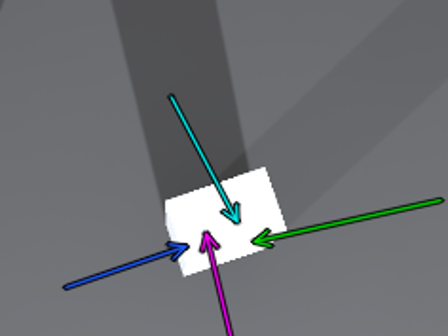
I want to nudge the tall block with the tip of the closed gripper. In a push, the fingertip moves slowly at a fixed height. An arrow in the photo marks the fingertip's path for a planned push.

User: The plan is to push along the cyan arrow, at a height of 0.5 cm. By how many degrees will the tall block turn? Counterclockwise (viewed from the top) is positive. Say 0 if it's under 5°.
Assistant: -26
